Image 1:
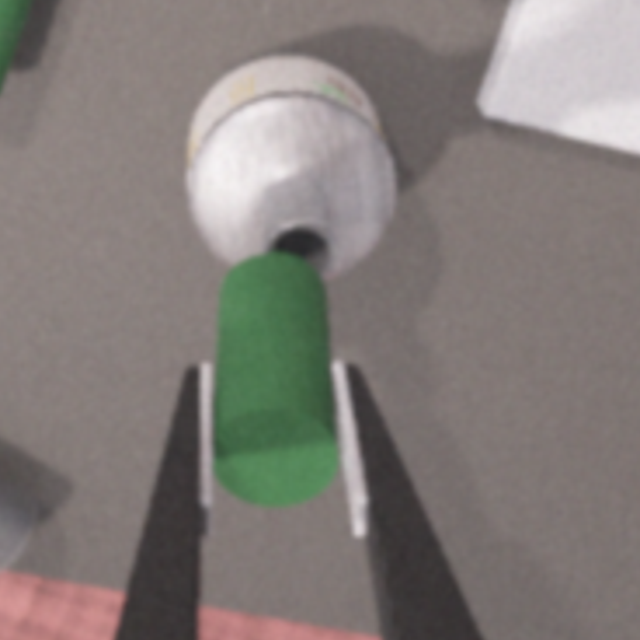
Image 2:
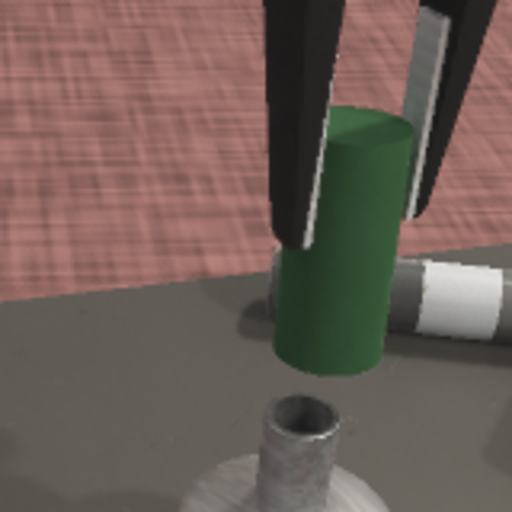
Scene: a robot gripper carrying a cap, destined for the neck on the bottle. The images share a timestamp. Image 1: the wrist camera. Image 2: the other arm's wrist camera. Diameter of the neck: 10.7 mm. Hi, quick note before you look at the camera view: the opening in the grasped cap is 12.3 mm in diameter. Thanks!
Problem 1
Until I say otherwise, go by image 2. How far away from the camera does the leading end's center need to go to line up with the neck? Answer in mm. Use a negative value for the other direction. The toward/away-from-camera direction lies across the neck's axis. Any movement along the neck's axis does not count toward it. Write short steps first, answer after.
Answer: Image 2: leading end at (327, 351), neck at (302, 414)
Image 1: leading end at (273, 296), neck at (300, 255)
Let g be the gap along the axis, d the offset away from image 2's camera, and s the offset to the right in image 2
s ≈ 2.0 mm
In image 2 it looks 9.0 mm out along the axis: 0.8 g + 0.59 d = 9.0
In image 1 it looks -4.6 mm across the axis (right is positive): -0.74 d - 0.67 s = -4.6
Solving: g = 8.0 mm, d = 4.4 mm
Final answer: -4.4

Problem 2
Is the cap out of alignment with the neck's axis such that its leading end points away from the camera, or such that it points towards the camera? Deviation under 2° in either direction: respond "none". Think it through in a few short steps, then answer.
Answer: If it were straight, the cap would be seen about 56° from end-on
It's seen about 63° from end-on
Its back end leans 63 - 56 = 7° away from the camera, so its leading end points towards the camera
Final answer: Towards

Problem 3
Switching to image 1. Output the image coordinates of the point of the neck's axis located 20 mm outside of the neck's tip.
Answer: (311, 329)

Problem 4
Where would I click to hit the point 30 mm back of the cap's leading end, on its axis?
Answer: (273, 450)

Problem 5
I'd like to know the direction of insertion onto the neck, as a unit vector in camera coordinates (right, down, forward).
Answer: [0.01, -0.34, 0.94]

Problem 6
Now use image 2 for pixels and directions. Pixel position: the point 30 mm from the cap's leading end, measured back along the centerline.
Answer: (351, 135)

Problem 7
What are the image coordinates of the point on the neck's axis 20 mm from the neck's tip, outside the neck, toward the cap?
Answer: (320, 290)

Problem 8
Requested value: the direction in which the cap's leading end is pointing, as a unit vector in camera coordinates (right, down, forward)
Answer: [-0.06, 0.82, 0.57]

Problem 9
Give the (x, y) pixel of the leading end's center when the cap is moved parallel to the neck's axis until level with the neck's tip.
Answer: (319, 398)

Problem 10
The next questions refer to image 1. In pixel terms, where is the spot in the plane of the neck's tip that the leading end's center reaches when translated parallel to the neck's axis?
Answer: (270, 268)
